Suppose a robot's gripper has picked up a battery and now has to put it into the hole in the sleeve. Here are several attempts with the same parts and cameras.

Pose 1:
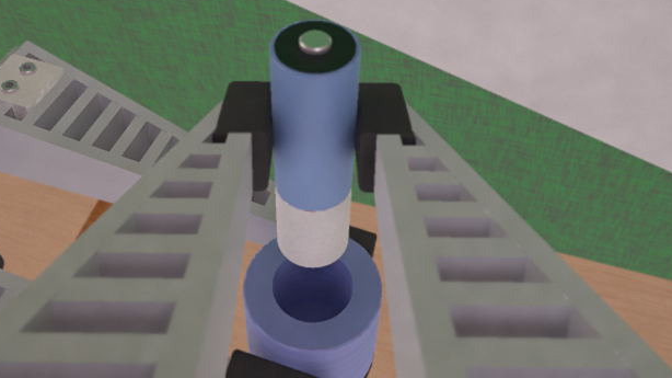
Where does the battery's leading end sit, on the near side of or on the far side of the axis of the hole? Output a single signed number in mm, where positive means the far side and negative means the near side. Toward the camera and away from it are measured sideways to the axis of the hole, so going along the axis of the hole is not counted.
2.3
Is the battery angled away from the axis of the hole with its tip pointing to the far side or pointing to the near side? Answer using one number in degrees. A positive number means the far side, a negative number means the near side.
0
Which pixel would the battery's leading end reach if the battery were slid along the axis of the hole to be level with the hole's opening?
(312, 275)
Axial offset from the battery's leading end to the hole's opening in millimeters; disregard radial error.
13.4 mm

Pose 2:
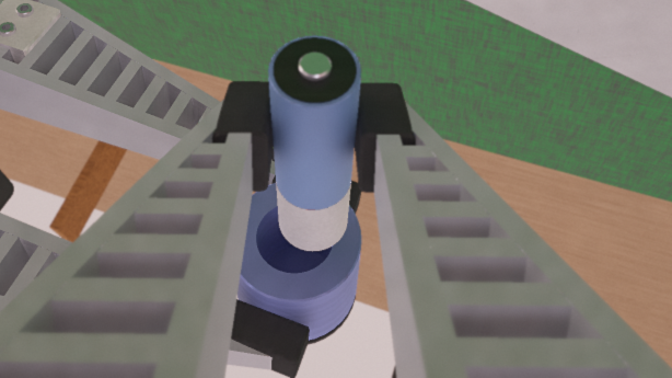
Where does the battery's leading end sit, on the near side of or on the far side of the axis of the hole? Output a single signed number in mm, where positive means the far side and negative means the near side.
-1.5
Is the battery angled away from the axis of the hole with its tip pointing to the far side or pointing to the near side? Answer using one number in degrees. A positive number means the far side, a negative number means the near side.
2
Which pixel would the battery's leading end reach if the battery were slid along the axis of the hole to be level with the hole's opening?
(313, 242)
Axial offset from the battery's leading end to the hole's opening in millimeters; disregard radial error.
10.1 mm

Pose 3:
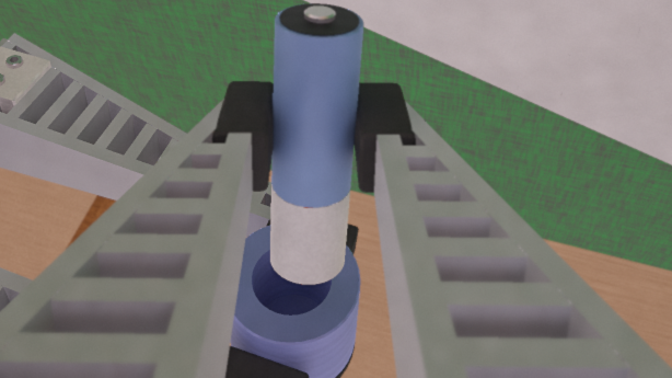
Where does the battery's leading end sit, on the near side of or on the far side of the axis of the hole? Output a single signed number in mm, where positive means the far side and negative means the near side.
-6.0
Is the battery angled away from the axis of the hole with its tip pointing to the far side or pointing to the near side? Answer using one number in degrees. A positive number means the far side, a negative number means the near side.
-15
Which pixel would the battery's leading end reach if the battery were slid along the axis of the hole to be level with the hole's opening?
(307, 303)
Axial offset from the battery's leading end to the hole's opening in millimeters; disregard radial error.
16.4 mm
